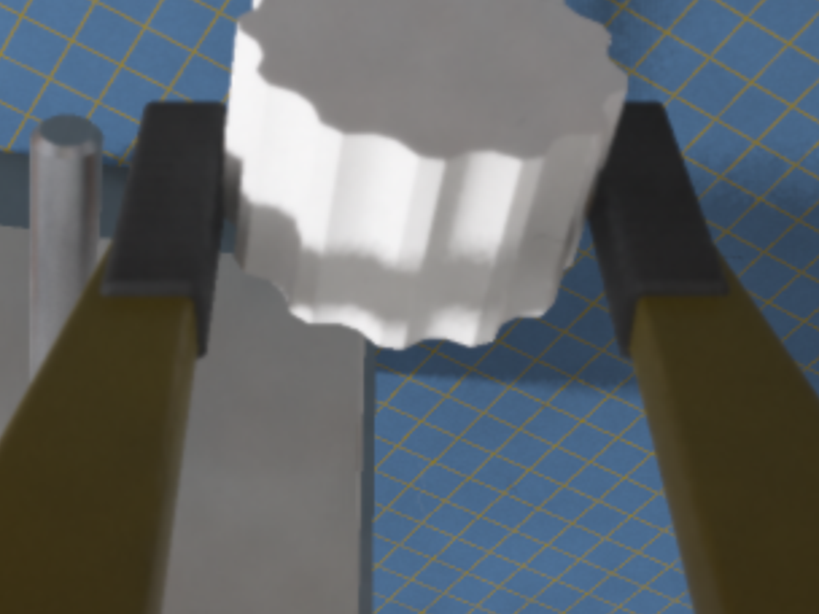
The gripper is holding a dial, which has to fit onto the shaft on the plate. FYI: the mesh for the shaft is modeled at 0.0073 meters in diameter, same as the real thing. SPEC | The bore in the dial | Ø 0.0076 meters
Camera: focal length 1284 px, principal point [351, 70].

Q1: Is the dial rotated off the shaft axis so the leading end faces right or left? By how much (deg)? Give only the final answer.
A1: 0°
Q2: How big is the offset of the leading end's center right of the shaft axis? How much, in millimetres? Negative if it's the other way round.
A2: 33
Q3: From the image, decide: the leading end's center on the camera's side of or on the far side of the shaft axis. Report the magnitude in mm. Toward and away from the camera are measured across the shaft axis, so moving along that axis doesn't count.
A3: 10 mm to the camera's side
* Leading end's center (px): [397, 217]
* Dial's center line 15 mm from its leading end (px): [423, 91]
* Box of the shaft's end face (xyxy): [39, 114, 94, 146]
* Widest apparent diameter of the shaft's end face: 55 px
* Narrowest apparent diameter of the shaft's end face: 32 px
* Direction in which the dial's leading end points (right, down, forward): [-0.14, 0.82, 0.56]
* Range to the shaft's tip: 13.3 cm
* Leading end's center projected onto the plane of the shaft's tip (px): [395, 226]
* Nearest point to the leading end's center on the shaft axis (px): [67, 120]
